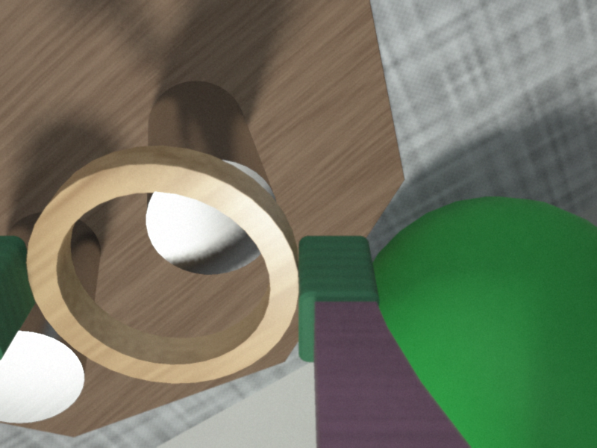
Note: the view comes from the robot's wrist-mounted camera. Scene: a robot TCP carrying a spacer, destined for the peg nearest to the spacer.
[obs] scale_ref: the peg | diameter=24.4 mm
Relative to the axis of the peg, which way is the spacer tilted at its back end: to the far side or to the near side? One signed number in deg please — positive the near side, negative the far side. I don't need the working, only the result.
-1
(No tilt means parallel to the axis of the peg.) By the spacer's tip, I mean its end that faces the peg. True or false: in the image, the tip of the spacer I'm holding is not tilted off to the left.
True
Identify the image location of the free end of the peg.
[213, 220]
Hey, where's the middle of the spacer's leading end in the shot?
[172, 261]
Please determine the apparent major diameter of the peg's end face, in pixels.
132 px
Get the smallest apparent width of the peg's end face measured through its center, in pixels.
113 px
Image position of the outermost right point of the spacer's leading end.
[298, 260]
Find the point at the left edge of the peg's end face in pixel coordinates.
[147, 227]
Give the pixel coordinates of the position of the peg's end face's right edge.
[278, 212]
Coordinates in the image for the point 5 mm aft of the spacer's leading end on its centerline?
[166, 279]
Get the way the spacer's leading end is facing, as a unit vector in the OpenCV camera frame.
[0.00, -0.51, 0.86]
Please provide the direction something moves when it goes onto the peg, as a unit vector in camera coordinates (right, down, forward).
[-0.21, -0.49, 0.85]
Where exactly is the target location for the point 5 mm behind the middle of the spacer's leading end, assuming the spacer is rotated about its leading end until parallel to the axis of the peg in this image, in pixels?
[173, 278]
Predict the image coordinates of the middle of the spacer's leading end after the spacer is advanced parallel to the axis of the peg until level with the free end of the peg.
[170, 225]
